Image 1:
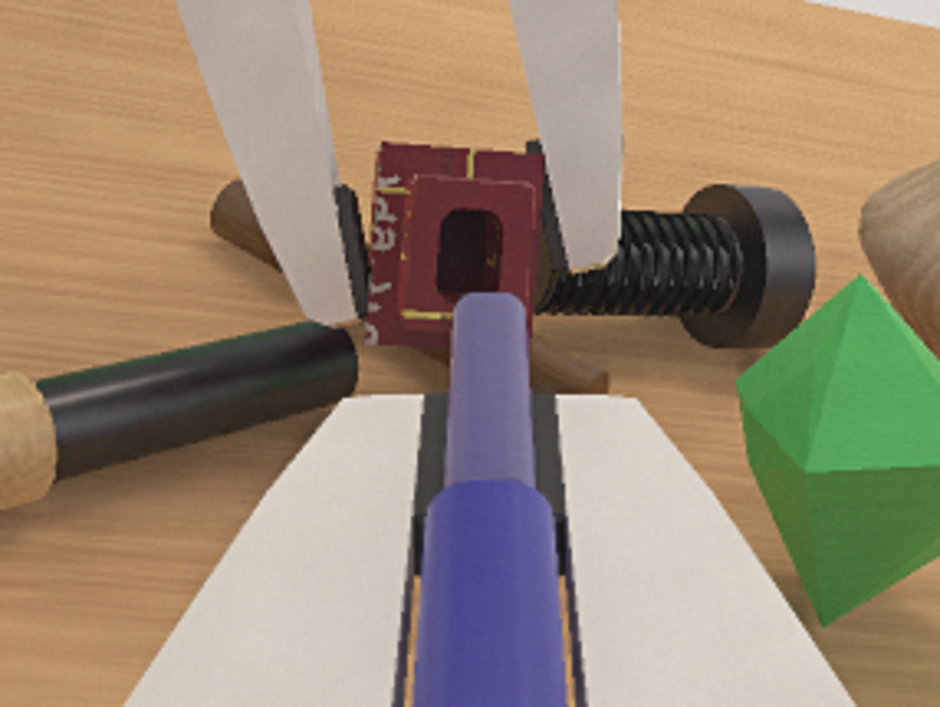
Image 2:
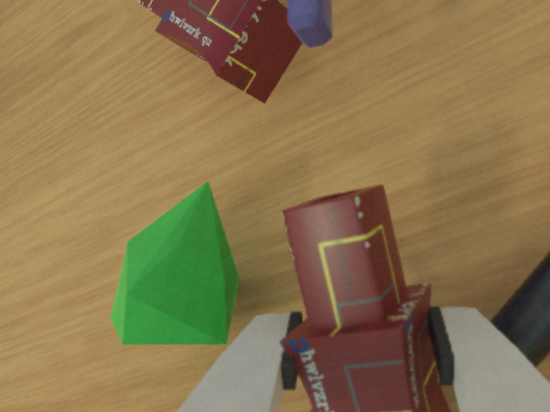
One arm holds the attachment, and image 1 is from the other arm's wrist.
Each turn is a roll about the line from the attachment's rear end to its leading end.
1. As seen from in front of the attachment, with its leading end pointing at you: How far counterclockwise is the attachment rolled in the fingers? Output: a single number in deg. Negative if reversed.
-17.7
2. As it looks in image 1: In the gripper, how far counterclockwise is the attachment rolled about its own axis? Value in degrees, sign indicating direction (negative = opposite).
-17.7
